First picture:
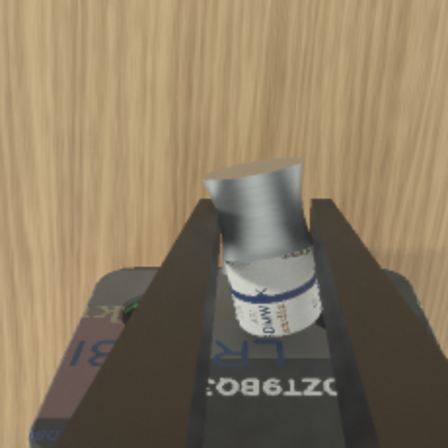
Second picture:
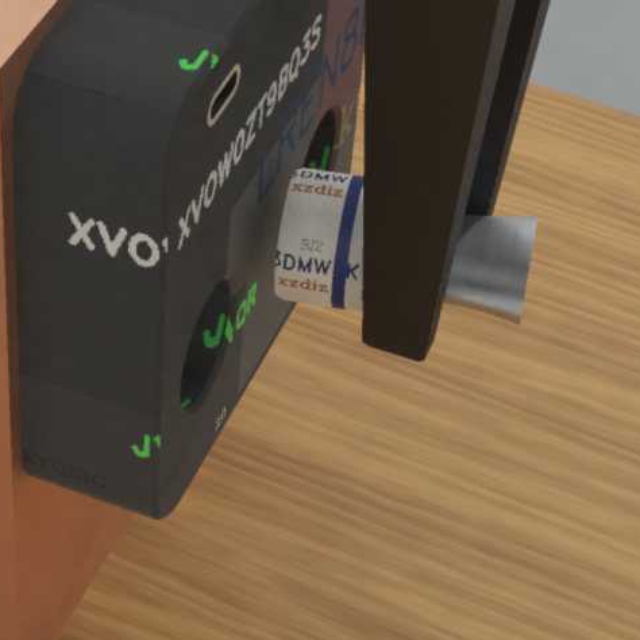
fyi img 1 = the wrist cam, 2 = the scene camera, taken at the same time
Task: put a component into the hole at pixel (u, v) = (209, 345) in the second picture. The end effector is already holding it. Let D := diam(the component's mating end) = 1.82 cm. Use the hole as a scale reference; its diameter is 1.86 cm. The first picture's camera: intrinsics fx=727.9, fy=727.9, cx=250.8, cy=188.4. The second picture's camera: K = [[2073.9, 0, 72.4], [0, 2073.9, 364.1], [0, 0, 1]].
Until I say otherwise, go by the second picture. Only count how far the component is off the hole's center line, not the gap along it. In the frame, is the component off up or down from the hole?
up

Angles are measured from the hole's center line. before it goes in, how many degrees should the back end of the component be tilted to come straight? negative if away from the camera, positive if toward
+7°

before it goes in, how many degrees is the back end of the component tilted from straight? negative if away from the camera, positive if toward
-7°

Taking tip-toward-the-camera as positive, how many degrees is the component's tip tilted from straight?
7 degrees

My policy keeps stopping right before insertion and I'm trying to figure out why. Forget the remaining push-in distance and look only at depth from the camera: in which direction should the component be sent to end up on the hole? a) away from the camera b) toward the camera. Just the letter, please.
b

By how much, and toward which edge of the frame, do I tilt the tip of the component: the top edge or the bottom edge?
8° toward the top edge

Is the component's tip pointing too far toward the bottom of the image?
Yes

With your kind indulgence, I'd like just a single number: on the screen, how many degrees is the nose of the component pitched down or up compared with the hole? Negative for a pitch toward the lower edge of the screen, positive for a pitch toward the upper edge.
-8°
